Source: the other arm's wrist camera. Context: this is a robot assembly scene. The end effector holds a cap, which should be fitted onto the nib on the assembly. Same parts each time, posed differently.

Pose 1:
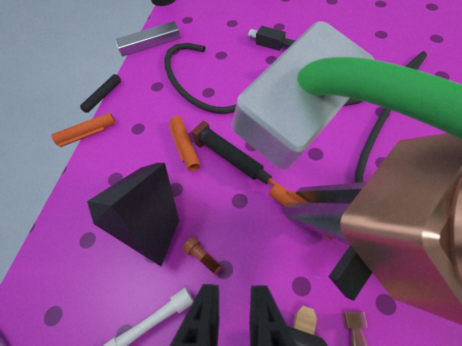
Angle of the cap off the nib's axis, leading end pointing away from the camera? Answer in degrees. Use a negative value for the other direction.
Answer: 0
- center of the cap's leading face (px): (273, 189)
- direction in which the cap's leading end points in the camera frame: [-0.75, -0.55, 0.37]
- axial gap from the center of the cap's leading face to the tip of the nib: 0 mm

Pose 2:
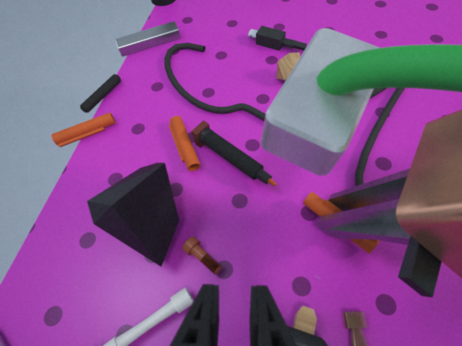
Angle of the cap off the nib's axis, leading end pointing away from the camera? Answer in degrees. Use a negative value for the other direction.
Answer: -1
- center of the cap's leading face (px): (307, 197)
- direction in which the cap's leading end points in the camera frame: [-0.73, -0.58, 0.36]
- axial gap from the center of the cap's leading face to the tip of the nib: 24 mm

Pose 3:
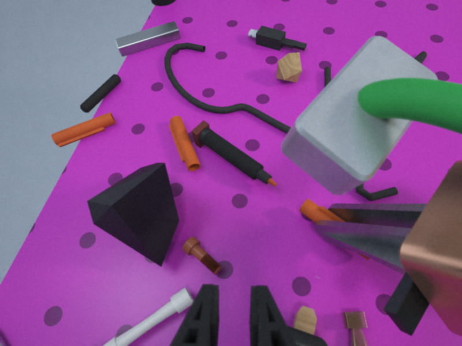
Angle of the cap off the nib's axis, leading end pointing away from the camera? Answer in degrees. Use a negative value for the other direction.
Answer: 0
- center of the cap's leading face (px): (303, 204)
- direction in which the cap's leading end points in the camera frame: [-0.75, -0.55, 0.37]
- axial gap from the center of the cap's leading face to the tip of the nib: 25 mm

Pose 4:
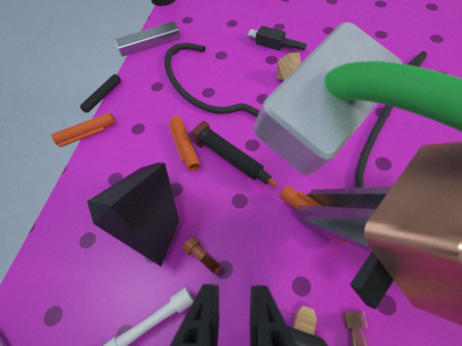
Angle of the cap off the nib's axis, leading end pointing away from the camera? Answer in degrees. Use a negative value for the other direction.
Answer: 0
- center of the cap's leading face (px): (283, 191)
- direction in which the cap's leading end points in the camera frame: [-0.75, -0.55, 0.38]
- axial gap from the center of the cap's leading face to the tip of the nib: 8 mm

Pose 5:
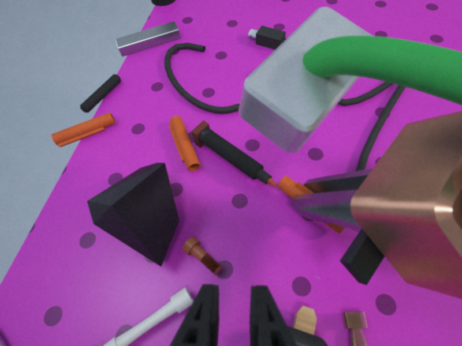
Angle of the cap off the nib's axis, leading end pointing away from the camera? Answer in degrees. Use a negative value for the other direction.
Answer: -2
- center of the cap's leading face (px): (281, 181)
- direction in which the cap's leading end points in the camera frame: [-0.74, -0.58, 0.34]
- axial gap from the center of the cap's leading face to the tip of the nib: 2 mm

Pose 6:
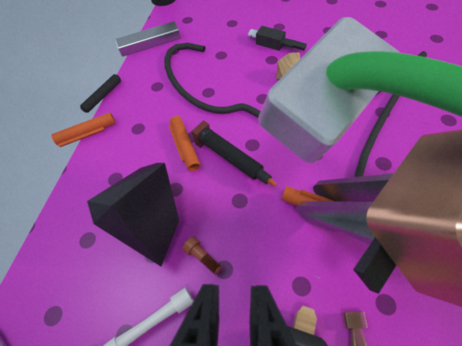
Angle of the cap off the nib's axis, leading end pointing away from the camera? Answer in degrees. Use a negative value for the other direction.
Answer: -10
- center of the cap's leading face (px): (283, 192)
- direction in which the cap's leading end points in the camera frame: [-0.92, -0.34, 0.21]
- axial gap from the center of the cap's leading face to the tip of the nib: 8 mm

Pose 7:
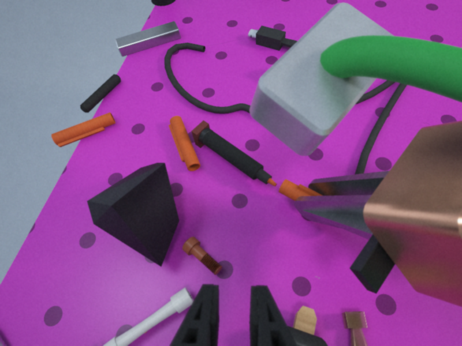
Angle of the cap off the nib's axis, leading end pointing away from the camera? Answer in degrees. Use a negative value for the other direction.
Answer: -3
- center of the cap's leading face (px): (282, 185)
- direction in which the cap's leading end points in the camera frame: [-0.83, -0.46, 0.32]
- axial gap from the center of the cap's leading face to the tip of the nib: 5 mm

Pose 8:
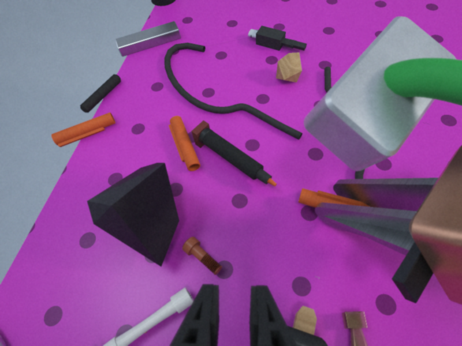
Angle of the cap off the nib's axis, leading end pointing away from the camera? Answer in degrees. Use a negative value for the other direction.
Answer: -10
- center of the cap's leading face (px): (300, 195)
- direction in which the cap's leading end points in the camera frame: [-0.94, -0.26, 0.22]
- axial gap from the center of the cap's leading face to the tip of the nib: 19 mm
